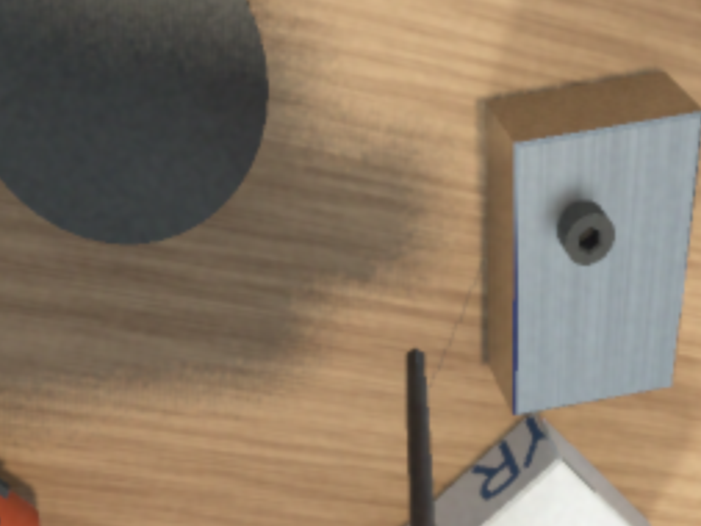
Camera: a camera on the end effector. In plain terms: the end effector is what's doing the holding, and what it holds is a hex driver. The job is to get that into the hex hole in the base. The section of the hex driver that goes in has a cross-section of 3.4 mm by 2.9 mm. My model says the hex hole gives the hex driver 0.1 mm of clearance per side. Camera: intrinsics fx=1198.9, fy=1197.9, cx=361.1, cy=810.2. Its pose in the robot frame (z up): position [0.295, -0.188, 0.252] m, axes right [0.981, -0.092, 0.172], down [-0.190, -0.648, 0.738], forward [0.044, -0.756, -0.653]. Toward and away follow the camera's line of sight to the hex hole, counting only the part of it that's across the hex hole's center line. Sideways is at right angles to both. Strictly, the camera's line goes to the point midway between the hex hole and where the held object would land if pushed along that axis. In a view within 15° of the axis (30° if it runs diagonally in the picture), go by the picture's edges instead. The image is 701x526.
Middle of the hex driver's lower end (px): (415, 357)
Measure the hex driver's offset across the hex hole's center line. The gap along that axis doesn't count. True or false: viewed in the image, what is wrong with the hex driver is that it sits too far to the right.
False
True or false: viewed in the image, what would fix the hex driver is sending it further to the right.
True
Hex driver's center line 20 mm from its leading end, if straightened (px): (442, 424)
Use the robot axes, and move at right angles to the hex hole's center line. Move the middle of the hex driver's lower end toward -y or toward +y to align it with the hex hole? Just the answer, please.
+y
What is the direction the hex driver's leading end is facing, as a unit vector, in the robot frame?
[0.18, -0.07, -0.98]
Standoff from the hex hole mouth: 0.0051 m
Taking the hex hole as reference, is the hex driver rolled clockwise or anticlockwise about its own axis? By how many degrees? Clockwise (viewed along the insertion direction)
Hard to tell from this view: somewhere between 20.0 degrees clockwise and 12.0 degrees anticlockwise. A closer look or another angle would help.
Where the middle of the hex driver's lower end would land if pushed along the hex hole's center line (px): (408, 341)
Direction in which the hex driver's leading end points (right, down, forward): [0.01, -0.71, 0.70]
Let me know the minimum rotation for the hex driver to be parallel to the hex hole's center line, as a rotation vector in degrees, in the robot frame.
[4, 10, 0]
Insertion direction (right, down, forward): [-0.17, -0.74, 0.65]
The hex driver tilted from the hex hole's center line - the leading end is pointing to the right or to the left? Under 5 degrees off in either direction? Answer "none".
Right
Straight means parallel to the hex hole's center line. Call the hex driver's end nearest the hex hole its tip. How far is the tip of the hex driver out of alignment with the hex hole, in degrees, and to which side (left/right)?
7.4 degrees, right
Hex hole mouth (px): (590, 240)
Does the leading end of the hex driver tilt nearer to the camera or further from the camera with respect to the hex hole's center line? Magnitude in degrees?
8.0 degrees further
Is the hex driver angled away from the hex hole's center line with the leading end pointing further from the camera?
Yes
